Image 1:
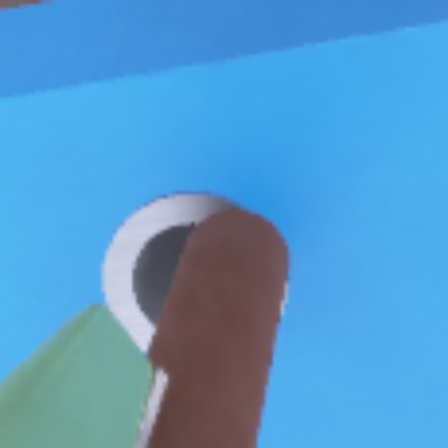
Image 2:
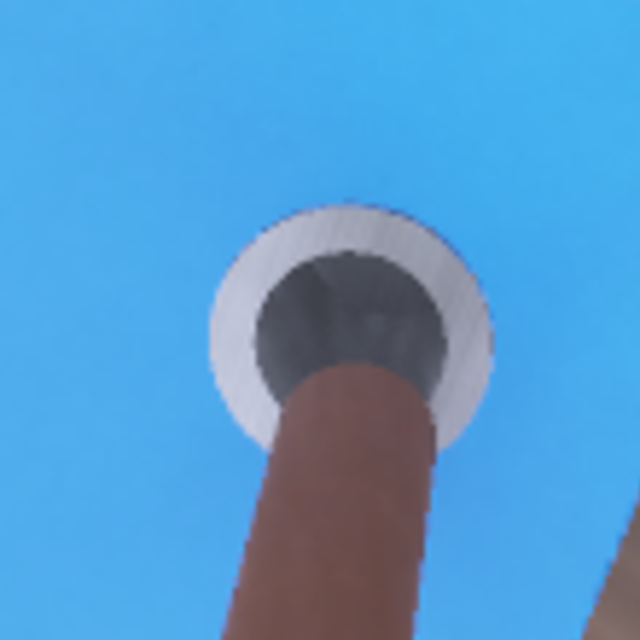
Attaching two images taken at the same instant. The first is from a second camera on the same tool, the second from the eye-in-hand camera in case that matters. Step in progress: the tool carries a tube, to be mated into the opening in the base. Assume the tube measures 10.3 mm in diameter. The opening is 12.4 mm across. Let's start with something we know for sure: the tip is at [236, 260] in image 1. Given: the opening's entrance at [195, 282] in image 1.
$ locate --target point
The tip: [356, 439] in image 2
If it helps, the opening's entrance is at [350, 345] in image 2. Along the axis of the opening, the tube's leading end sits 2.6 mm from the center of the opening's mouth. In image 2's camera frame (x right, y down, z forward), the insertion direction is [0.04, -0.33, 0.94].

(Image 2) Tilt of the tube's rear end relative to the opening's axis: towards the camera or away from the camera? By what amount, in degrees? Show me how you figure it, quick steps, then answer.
Tip at [356, 439]
20 mm back along its center line: [334, 557]
If it were straight, that would be at [323, 544]
The difference has a component of 8.7 px away from the camera
At about 16.18 px/mm, that's 8.7 / 16.18 = 0.5 mm
Its rear end leans asin(0.5 / 20) = 1° that way, so its tip points towards the camera
So: Away, 1 degree
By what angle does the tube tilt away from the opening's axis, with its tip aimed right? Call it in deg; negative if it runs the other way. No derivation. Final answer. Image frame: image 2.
-2
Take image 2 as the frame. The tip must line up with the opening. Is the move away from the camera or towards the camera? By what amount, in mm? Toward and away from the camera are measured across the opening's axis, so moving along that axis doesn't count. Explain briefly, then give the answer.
Image 2: tip at [356, 439], opening at [350, 345]
Image 1: tip at [236, 260], opening at [195, 282]
Let g be the gap along the axis, d the offset away from image 2's camera, and s the offset to the right in image 2
s ≈ 2.3 mm
In image 2 it looks 5.5 mm out along the axis: 0.29 g + 0.96 d - 0.02 s = 5.5
In image 1 it looks -3.3 mm out along the axis: 0.36 g - 0.49 d - 0.79 s = -3.3
Solving: g = 2.7 mm, d = 5.0 mm
So: Towards, 5.0 mm
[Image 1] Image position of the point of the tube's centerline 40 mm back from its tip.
[195, 411]
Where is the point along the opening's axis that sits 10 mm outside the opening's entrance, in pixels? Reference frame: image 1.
[182, 320]
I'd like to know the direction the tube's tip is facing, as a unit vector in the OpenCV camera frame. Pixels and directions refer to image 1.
[0.03, -0.30, 0.95]
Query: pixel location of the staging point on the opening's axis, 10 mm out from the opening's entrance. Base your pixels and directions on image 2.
[334, 390]
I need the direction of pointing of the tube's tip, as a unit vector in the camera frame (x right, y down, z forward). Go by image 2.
[0.01, -0.36, 0.93]
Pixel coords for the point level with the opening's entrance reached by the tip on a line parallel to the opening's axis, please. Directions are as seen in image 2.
[360, 427]
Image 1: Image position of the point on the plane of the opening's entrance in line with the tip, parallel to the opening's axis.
[239, 251]
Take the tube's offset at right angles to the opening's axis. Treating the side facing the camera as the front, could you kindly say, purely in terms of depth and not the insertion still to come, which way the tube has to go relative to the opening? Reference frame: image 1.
Toward the back
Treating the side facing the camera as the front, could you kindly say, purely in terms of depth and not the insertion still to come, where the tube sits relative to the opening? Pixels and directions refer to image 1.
In front of it
